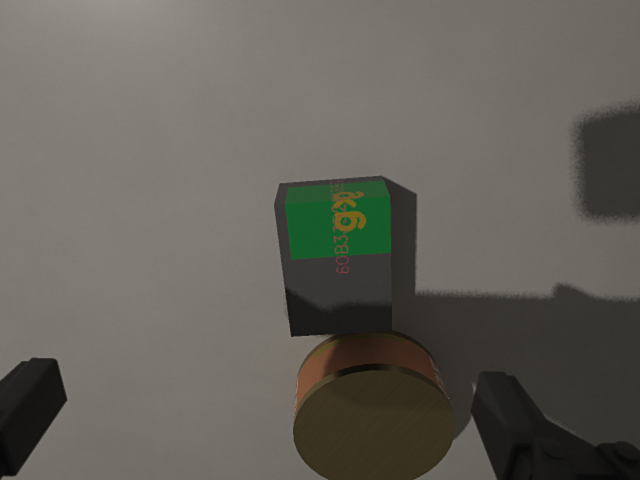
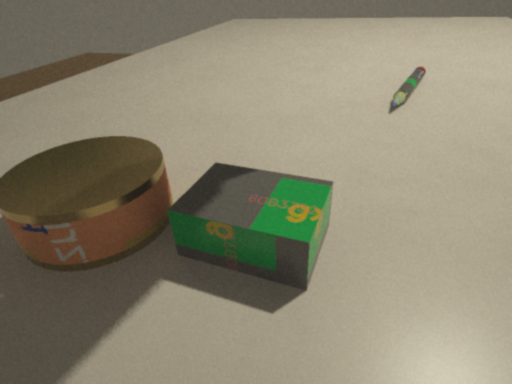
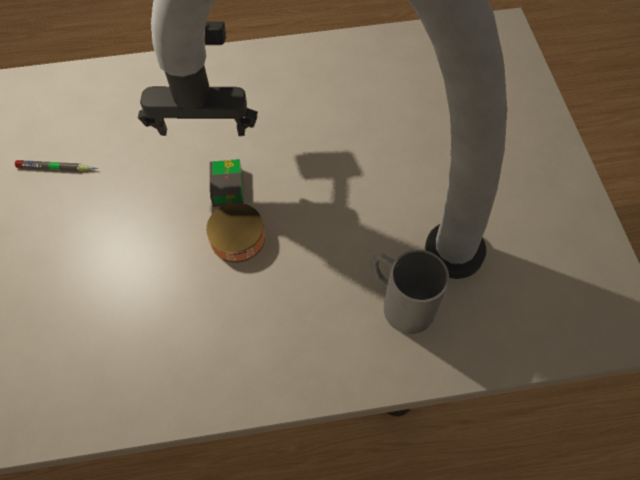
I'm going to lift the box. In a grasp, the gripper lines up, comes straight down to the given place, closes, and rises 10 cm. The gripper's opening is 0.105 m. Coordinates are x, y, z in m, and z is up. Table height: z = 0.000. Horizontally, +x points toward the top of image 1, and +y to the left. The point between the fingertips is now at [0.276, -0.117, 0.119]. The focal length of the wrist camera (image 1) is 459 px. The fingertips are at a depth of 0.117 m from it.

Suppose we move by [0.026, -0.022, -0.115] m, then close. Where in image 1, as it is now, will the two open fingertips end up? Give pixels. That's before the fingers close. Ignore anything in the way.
[226, 159] and [455, 167]

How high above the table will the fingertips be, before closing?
0.005 m

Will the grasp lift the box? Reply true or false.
false
